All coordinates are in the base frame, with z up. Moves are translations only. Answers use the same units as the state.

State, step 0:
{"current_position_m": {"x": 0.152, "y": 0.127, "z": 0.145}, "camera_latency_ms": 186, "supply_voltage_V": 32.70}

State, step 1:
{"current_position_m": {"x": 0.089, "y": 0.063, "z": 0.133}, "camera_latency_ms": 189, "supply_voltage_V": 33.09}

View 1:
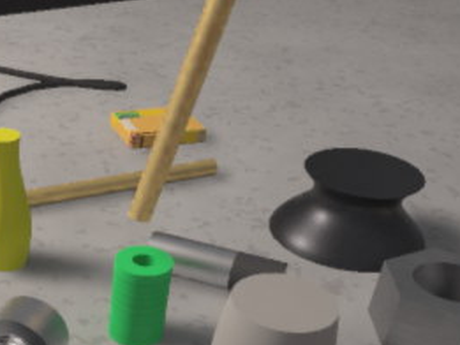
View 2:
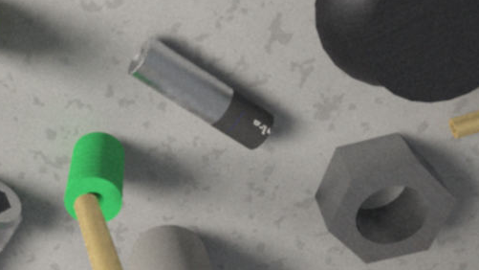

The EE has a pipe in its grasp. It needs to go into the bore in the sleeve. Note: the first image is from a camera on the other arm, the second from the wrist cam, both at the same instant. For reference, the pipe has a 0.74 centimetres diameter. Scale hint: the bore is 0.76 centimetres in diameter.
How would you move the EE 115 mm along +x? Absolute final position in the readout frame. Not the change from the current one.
{"x": 0.204, "y": 0.063, "z": 0.133}

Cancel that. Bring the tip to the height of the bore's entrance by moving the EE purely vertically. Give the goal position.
{"x": 0.089, "y": 0.063, "z": 0.122}
